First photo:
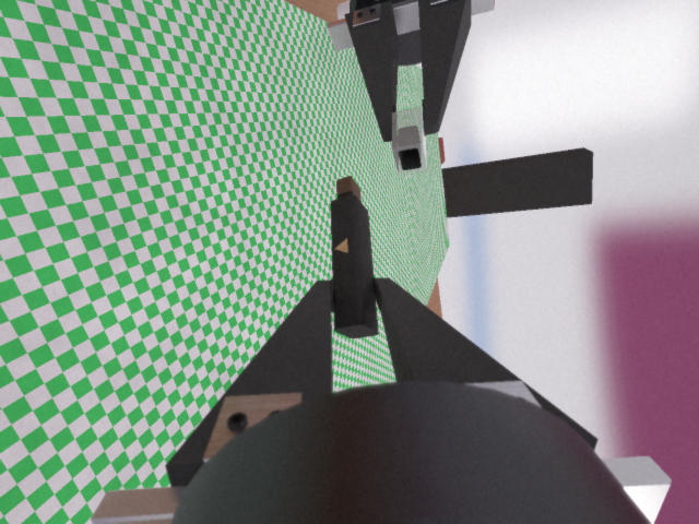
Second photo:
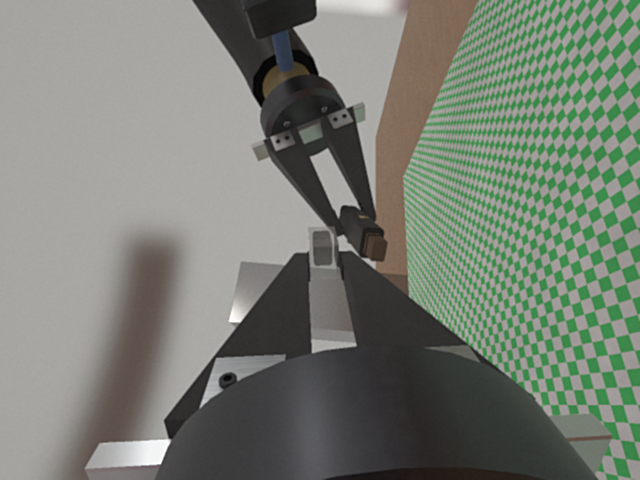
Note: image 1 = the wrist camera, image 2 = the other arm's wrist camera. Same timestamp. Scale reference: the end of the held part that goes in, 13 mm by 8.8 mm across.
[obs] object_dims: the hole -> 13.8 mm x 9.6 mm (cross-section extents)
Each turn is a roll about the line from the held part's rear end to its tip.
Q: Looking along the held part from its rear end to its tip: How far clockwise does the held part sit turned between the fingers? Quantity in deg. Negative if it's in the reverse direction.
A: -27
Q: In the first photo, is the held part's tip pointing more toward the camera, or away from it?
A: Away
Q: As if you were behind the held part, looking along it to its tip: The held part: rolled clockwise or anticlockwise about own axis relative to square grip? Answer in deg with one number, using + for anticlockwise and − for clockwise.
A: +27
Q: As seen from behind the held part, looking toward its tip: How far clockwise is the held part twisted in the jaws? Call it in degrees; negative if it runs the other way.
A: -27
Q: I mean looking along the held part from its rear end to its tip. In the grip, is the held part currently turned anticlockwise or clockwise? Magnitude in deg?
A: Anticlockwise, 27 degrees
